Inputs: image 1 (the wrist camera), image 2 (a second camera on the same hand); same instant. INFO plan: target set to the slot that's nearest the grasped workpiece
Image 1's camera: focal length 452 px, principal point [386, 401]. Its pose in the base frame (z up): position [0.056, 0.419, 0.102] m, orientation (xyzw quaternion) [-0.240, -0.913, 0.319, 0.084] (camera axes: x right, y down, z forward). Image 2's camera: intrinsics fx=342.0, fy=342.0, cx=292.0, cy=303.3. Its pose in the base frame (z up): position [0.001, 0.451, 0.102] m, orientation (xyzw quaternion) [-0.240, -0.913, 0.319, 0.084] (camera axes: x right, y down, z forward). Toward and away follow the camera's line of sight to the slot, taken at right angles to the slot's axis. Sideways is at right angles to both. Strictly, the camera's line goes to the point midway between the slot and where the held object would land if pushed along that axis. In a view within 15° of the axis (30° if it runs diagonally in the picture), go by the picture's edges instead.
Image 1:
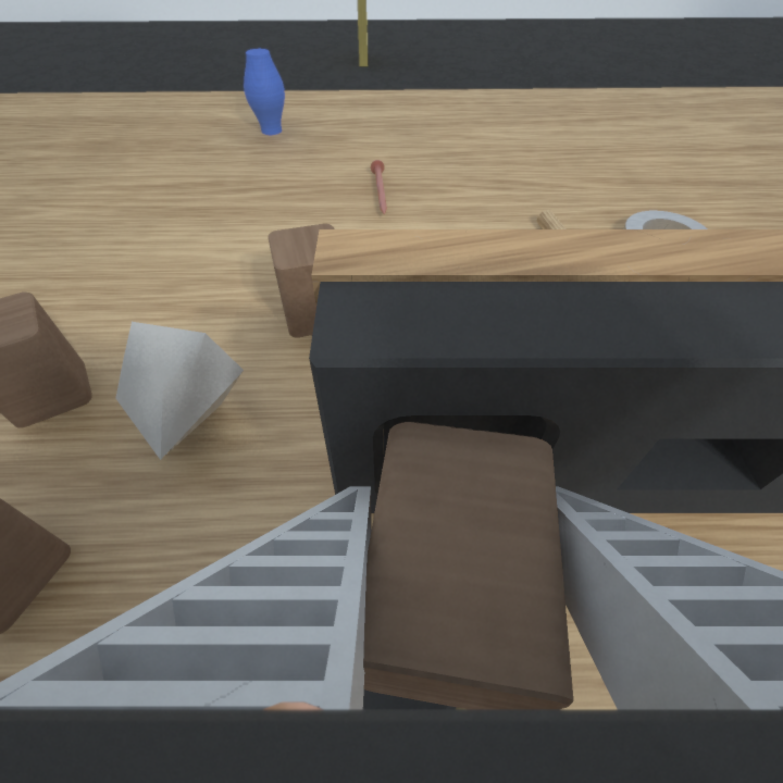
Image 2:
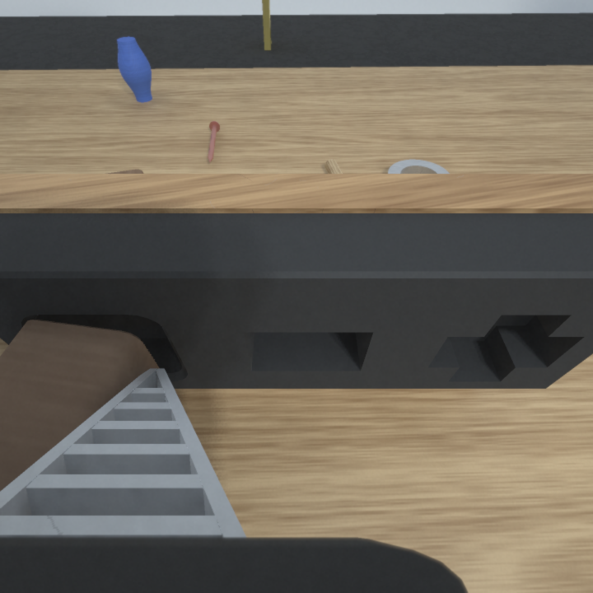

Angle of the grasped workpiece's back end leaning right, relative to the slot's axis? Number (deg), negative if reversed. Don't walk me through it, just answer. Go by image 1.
-8.7
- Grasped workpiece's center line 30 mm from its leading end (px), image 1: [451, 634]
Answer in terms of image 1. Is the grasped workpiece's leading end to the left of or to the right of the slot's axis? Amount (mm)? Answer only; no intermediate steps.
0 mm
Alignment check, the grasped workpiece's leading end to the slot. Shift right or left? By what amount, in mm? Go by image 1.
0 mm
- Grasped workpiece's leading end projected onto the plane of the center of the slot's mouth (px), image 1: [460, 458]
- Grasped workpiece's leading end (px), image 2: [105, 355]
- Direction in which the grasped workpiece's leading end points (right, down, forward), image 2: [0.15, -0.78, 0.61]
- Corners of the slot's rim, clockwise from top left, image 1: [383, 422], [556, 422], [516, 500], [383, 500]
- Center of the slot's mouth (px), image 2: [113, 353]
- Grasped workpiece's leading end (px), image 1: [461, 468]
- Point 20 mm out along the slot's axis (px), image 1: [469, 564]
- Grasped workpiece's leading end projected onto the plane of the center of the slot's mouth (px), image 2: [108, 347]
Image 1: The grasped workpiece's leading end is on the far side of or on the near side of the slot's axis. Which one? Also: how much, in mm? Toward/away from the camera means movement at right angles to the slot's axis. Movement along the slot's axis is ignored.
Near side, 3 mm
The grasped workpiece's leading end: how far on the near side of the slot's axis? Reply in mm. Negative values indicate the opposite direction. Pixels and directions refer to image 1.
3
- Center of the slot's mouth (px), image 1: [458, 466]
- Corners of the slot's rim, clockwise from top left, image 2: [21, 319], [152, 319], [184, 379], [83, 379]
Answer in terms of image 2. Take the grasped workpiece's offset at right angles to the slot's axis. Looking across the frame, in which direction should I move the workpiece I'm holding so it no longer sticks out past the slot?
To the right.
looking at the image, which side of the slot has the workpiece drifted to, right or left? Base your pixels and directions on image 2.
left
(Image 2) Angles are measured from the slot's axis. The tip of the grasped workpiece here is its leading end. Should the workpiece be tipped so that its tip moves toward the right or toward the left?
Its tip should move toward the left.
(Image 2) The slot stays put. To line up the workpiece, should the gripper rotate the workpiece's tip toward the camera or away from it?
Rotate the tip 5.1° away from the camera.
